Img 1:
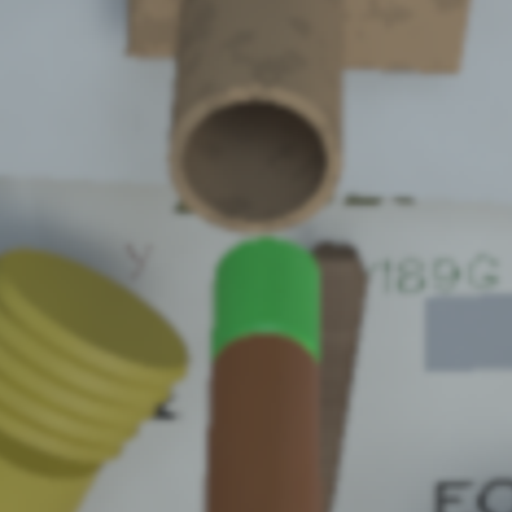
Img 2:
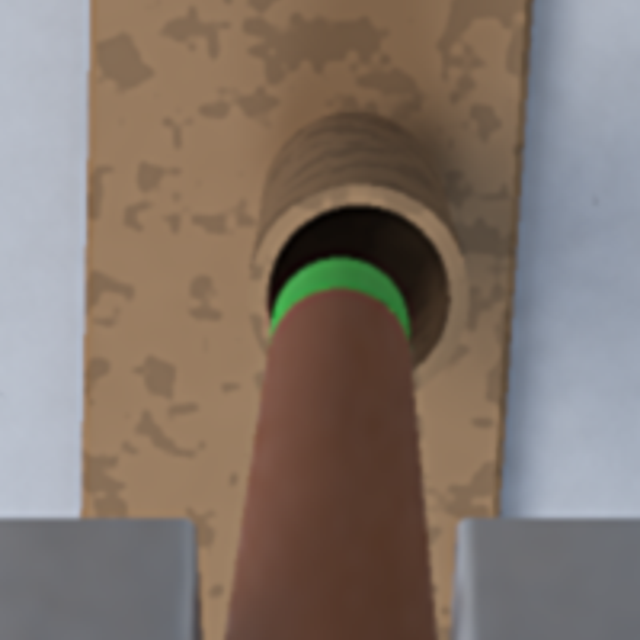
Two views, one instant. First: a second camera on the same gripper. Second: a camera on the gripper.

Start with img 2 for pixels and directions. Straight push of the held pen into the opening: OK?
Yes. It's lined up and straight, so slide it straight in.
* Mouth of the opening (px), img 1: (254, 162)
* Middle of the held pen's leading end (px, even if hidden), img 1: (266, 272)
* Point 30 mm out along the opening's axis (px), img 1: (245, 385)
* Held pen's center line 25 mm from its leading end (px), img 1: (262, 476)
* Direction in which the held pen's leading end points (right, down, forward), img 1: [0.05, -0.77, 0.64]
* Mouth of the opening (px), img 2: (358, 297)
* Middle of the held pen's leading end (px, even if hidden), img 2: (340, 325)
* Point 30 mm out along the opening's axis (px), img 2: (363, 377)
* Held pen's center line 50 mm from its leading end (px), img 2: (335, 489)
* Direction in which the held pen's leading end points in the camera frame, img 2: [0.01, -0.34, 0.94]
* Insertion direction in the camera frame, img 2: [0.00, -0.34, 0.94]
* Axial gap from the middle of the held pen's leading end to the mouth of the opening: 0.015 m
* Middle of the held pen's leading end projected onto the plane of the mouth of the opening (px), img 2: (339, 289)
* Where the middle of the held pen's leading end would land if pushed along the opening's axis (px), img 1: (270, 168)
